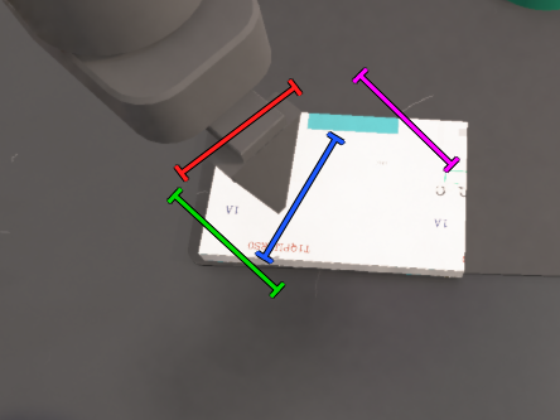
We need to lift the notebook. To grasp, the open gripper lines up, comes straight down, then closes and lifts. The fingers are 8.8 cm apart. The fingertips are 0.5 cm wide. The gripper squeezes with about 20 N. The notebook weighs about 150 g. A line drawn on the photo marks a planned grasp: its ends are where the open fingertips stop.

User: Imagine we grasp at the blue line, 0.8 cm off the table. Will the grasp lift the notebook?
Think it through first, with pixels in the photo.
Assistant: Open fingertips: [264, 257] and [335, 138]
Way in: a finger hits the notebook at [338, 135].
Answer: No.
